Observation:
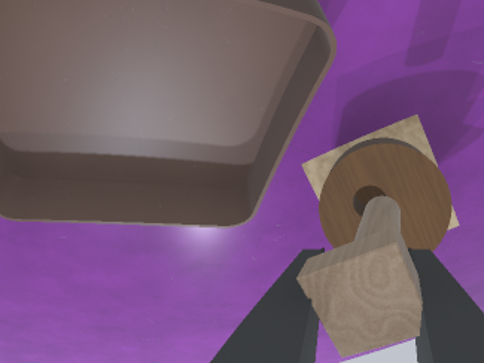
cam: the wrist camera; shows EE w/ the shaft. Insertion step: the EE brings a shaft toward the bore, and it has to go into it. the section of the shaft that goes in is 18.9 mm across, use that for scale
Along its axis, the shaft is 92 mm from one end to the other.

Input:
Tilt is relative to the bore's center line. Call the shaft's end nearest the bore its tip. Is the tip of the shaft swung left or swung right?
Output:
It's swung right.
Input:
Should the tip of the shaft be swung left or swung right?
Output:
It should be swung left.
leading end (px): (382, 213)
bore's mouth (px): (370, 202)
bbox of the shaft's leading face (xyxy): [364, 195, 400, 230]
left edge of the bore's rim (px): (353, 203)
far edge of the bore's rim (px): (371, 218)
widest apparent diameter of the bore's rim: 35 px
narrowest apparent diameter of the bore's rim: 33 px
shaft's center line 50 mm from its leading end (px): (376, 250)
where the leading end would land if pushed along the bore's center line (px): (381, 202)
